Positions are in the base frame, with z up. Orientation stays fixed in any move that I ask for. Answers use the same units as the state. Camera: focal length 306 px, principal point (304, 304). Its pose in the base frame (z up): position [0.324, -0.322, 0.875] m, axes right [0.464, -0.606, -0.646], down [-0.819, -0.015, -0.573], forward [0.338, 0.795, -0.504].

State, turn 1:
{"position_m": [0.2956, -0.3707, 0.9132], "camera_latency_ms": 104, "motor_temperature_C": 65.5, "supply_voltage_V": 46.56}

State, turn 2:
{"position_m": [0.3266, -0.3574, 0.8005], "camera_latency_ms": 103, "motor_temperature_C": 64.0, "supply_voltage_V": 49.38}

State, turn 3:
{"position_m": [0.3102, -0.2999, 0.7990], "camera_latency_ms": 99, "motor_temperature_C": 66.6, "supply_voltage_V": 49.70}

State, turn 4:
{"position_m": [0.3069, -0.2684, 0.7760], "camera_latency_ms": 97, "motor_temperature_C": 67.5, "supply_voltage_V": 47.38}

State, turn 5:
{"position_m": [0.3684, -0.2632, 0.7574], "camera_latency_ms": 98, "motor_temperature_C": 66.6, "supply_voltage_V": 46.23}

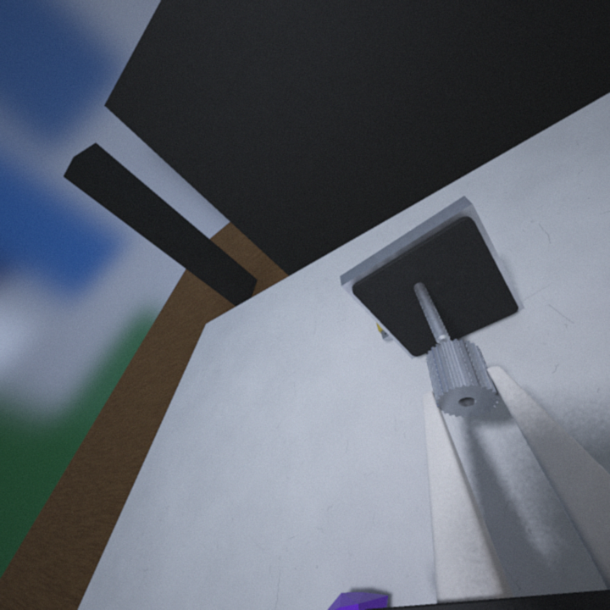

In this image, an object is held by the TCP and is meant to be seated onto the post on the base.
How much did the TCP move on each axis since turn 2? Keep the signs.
[0.0418, 0.0942, -0.0431]

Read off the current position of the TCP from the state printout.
[0.3684, -0.2632, 0.7574]
